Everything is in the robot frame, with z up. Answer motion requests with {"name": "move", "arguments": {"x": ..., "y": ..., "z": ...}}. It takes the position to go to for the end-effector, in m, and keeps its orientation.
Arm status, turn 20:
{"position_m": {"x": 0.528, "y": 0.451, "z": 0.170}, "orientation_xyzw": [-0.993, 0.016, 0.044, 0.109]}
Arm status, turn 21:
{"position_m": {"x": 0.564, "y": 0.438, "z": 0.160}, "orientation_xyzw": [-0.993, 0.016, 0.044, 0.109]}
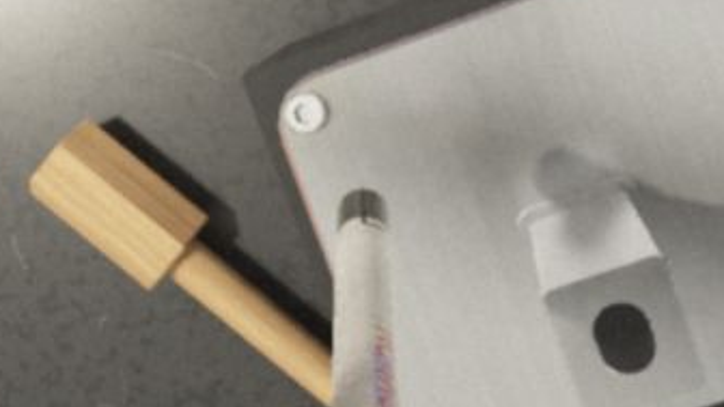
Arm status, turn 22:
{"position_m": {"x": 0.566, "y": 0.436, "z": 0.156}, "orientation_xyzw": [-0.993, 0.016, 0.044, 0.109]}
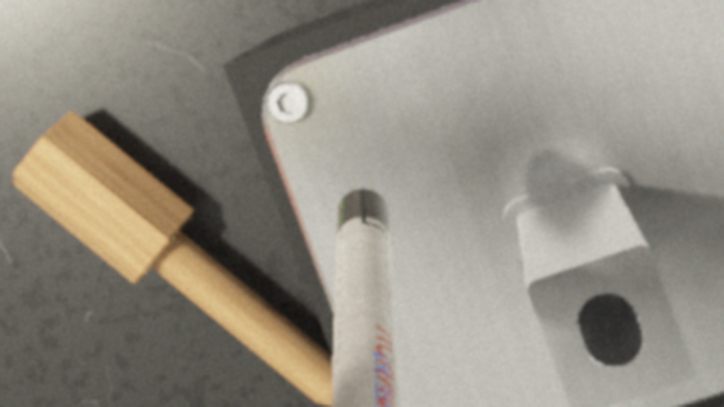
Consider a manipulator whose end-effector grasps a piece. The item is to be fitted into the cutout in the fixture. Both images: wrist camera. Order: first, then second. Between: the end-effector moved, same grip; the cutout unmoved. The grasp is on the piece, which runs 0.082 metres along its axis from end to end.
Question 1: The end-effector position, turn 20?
{"x": 0.528, "y": 0.451, "z": 0.170}
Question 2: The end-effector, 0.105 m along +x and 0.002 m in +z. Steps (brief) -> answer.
Now at {"x": 0.566, "y": 0.436, "z": 0.156}
Move by {"x": 0.105, "y": 0.000, "z": 0.002}
x: 0.566 + 0.105 = 0.671
y: 0.436 + 0.000 = 0.436
z: 0.156 + 0.002 = 0.158
=> {"name": "move", "arguments": {"x": 0.671, "y": 0.436, "z": 0.158}}
